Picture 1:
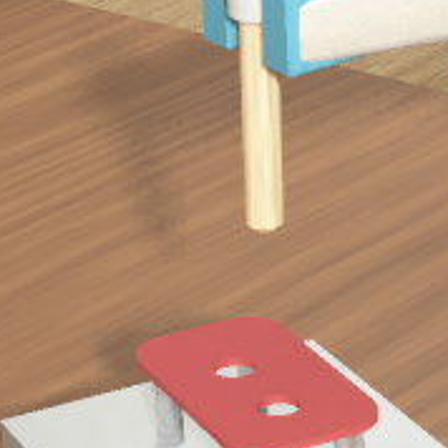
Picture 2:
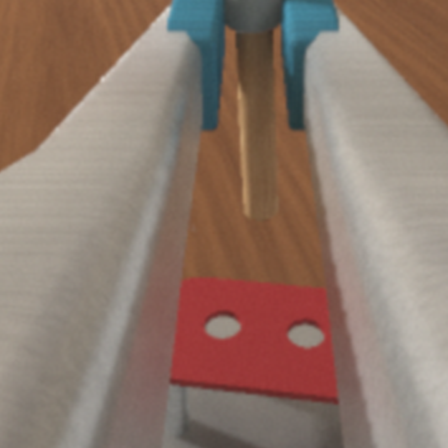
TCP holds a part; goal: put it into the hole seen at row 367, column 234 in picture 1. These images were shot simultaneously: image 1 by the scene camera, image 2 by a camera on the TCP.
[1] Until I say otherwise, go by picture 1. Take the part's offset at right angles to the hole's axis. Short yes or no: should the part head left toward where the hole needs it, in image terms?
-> Yes
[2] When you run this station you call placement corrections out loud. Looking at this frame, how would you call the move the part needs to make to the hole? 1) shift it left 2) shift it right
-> 1
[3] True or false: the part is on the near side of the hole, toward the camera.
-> True
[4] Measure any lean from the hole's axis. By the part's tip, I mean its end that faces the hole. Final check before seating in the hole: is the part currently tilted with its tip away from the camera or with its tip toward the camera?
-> It is tilted with its tip 2° away from the camera.
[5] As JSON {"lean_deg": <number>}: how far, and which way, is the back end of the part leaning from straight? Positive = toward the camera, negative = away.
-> {"lean_deg": 2}
